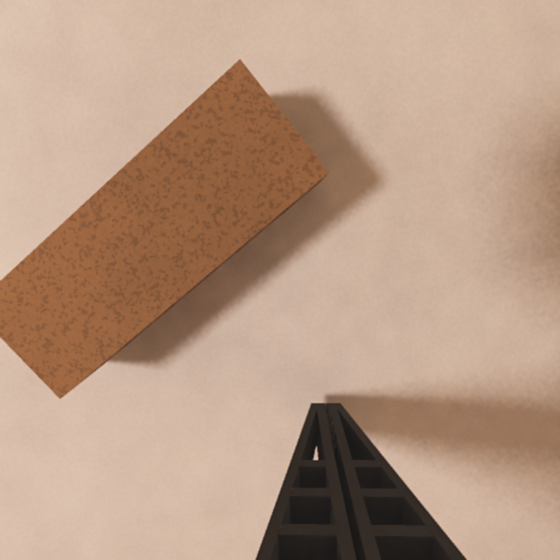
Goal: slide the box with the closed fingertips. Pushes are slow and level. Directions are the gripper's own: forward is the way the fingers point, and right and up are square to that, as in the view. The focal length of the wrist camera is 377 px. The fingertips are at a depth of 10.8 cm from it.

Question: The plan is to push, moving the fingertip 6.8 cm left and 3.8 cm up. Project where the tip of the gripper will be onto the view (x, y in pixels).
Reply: (78, 292)

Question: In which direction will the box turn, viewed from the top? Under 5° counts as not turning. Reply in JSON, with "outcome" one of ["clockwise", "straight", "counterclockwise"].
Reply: {"outcome": "clockwise"}
